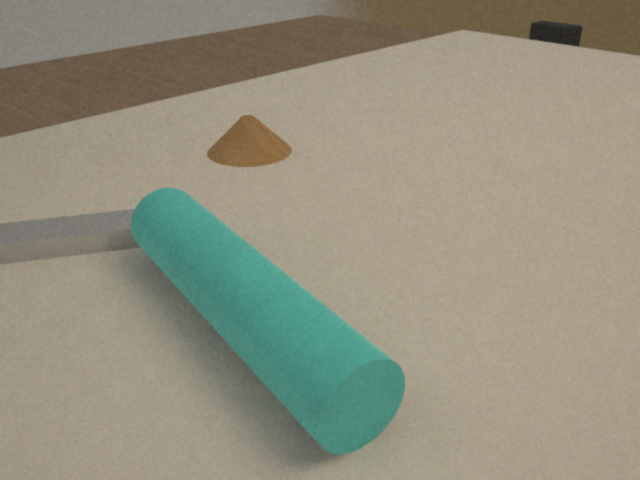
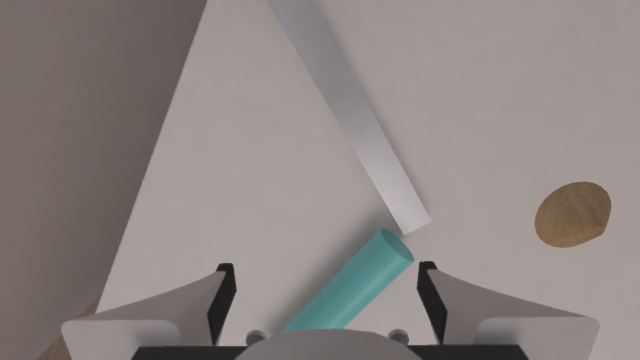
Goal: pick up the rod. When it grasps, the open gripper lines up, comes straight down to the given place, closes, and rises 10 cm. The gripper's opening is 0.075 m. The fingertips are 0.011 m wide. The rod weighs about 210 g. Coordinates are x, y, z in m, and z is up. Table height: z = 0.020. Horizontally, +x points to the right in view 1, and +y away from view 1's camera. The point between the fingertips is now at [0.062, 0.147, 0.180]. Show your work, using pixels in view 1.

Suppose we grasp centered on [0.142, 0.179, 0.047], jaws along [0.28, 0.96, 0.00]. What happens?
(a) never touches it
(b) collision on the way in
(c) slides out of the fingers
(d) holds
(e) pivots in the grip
Open fingertips: [108, 252] and [178, 193]
Their height above the table: 0.027 m
Way in: clear.
The fingers overlap it by 0.014 m from their tips.
They meet a corner or a slope.
That's too steep for friction to hold.
Answer: c
